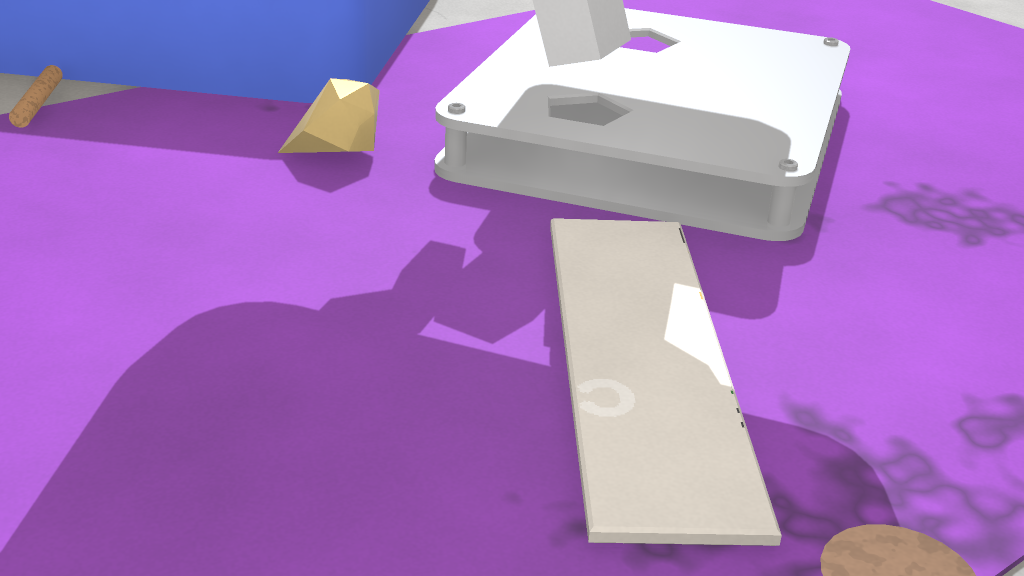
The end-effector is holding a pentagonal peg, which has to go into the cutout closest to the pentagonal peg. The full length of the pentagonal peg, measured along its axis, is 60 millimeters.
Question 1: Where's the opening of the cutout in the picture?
(586, 107)
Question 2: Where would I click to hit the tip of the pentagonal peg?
(585, 50)
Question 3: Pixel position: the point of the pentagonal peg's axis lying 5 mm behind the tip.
(580, 28)
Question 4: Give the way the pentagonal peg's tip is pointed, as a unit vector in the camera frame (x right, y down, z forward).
[0.25, 0.87, 0.42]
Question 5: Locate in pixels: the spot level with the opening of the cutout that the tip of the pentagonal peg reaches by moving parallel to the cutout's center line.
(580, 119)
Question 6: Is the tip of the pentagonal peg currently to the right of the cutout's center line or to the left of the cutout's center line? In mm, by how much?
left, 1.2 mm
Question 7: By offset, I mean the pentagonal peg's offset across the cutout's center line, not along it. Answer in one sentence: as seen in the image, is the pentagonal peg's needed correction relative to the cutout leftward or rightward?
Its needed correction is rightward.
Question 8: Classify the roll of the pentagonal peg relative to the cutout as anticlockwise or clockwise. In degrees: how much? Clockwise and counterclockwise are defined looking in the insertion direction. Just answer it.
clockwise, 1.7 deg
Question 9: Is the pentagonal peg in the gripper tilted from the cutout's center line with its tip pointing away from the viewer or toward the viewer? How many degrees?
toward, 2.5 deg
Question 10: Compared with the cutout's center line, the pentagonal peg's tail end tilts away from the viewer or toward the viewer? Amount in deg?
away, 2.5 deg
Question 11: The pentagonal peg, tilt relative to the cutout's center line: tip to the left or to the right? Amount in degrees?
right, 17.4 deg
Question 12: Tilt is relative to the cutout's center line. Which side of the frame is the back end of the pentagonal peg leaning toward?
Left
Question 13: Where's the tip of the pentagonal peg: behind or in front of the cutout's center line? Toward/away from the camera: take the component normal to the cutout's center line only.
in front
